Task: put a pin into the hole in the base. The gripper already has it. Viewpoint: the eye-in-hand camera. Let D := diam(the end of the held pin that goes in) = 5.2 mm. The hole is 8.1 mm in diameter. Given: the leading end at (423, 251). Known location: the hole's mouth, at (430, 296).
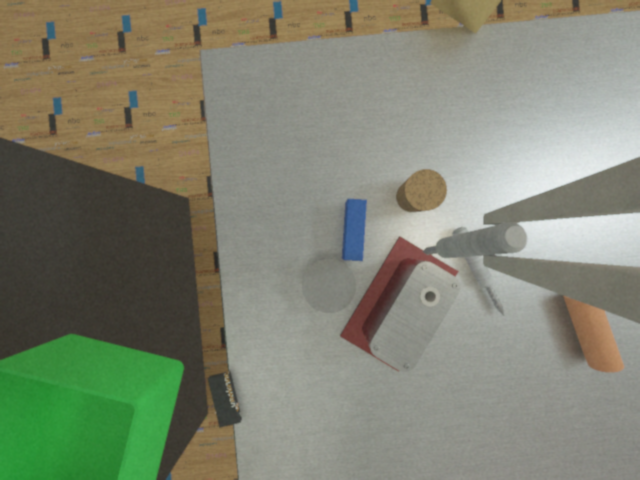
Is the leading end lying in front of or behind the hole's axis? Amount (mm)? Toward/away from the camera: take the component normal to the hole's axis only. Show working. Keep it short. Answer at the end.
Leading end at (423, 251), hole at (430, 296)
Gap along the axis ≈ 5.3 mm
Pushed straight in, it lands at (420, 251)
Its miss has a component of 23.6 px toward the viewer
Scale that way ≈ 1.42 px/mm
Offset = 23.6 / 1.42 = 16.6 mm
=> 16.6 mm in front

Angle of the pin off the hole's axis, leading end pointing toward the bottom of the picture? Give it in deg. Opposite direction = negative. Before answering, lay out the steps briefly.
Leading end at (423, 251)
50 mm back along its center line: (464, 244)
If it were straight, that would be at (462, 256)
The difference has a component of 11.3 px toward the top of the picture
At about 2.02 px/mm, that's 11.3 / 2.02 = 5.6 mm
Its tail end leans asin(5.6 / 50) = 6° that way, so its leading end points toward the bottom of the picture
=> 6

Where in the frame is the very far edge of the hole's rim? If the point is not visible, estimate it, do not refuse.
(435, 298)

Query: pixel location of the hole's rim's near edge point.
(424, 294)

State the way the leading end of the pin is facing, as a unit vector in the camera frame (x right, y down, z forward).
[-0.02, 0.11, 0.99]

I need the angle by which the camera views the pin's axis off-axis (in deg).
23
